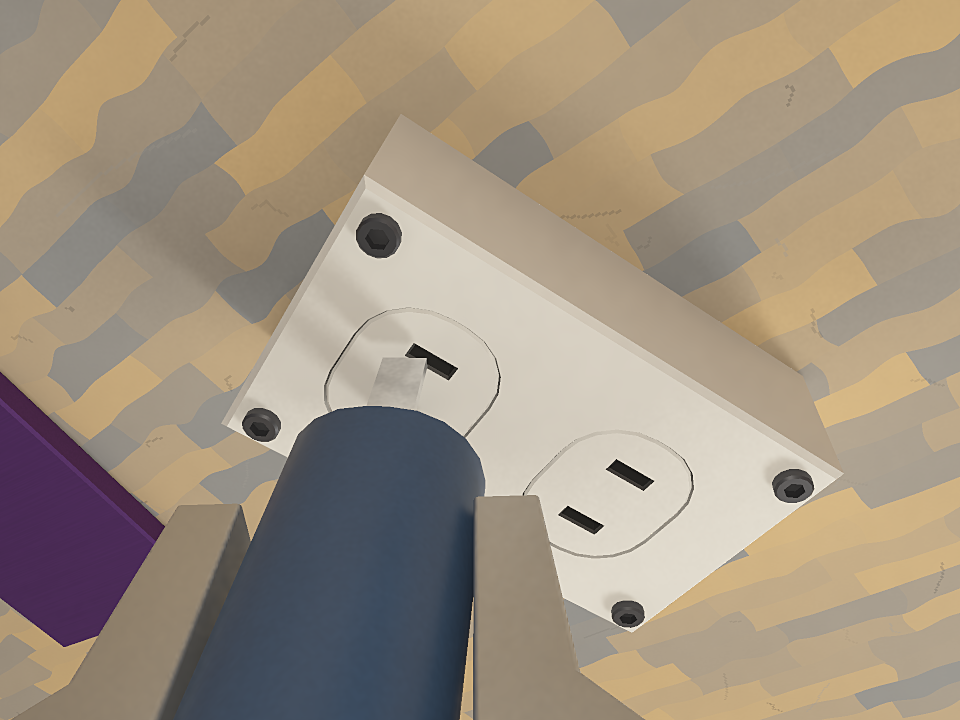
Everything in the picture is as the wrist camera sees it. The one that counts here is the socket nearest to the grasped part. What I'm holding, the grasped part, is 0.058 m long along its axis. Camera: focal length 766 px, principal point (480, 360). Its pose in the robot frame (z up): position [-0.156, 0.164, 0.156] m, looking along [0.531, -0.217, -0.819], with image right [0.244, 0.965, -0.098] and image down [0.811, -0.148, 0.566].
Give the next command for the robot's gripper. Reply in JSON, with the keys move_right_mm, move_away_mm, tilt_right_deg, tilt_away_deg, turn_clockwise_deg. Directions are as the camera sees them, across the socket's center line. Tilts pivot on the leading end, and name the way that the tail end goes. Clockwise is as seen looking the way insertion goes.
{"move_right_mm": -0.1, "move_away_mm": 0.2, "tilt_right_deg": -1, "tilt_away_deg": 1, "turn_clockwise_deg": 35}
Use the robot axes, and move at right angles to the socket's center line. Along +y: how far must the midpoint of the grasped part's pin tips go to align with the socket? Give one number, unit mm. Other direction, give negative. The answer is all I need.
-0.2
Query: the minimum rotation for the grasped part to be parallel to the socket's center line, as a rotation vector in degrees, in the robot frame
[1, 0, 0]
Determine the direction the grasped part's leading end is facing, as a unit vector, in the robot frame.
[0.01, -0.02, -1.00]
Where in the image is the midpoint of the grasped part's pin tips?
(409, 396)
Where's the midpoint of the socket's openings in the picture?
(410, 390)
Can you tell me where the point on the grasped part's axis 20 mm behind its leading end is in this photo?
(384, 490)
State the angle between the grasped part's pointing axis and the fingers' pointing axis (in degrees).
5.8
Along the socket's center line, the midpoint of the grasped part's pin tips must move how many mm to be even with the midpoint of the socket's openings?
1.7 mm
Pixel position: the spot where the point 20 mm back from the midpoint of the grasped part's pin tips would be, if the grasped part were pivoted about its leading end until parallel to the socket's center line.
(381, 492)
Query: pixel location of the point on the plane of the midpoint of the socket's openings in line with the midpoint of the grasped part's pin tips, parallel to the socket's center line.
(411, 389)
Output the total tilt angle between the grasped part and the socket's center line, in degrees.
1.1
